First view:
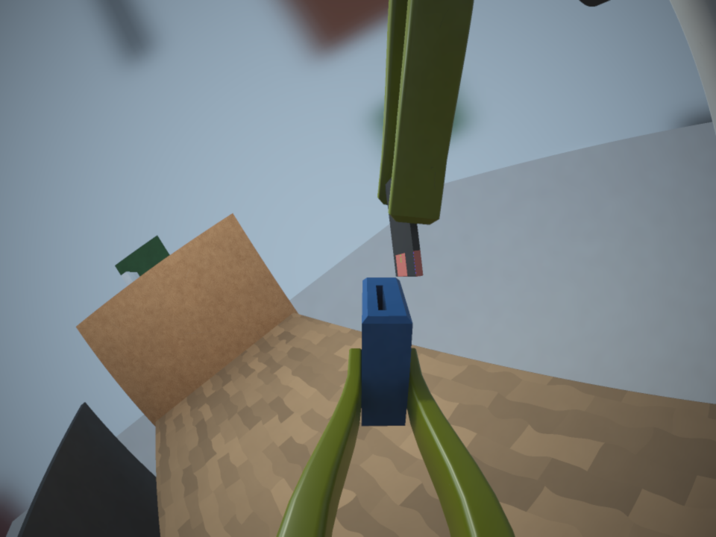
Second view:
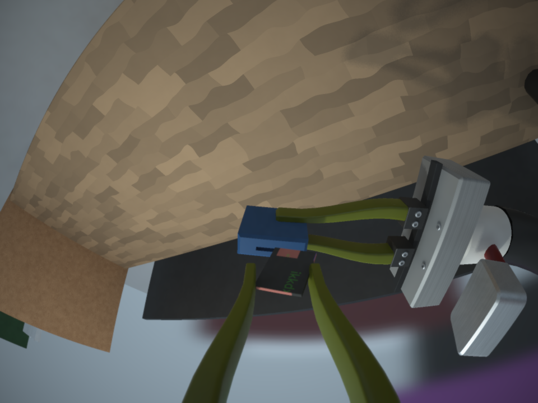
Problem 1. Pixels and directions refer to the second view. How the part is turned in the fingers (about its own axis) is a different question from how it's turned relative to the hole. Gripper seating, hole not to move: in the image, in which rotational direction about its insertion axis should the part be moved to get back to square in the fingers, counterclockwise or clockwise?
Clockwise

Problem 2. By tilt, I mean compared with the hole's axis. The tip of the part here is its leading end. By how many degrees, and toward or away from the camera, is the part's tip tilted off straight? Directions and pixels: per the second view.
5.4 degrees, toward the camera.

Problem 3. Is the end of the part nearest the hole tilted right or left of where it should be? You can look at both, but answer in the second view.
right

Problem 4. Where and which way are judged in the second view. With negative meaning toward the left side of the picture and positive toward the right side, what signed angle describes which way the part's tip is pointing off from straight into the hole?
+16.5°

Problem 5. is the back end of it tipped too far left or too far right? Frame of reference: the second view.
left

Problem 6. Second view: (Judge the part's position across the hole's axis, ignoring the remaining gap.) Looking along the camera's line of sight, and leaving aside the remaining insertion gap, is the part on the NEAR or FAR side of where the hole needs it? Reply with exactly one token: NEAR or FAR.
NEAR

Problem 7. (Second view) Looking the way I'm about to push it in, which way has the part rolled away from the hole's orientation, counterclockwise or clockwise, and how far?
Counterclockwise, 9.3°.

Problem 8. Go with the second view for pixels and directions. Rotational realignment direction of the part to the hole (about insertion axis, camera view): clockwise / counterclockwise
clockwise

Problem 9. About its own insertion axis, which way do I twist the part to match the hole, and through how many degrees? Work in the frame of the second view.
Clockwise, through 9.3 degrees.

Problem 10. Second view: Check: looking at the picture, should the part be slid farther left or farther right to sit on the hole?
Farther left

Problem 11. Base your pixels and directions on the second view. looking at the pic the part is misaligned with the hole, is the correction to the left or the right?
to the left
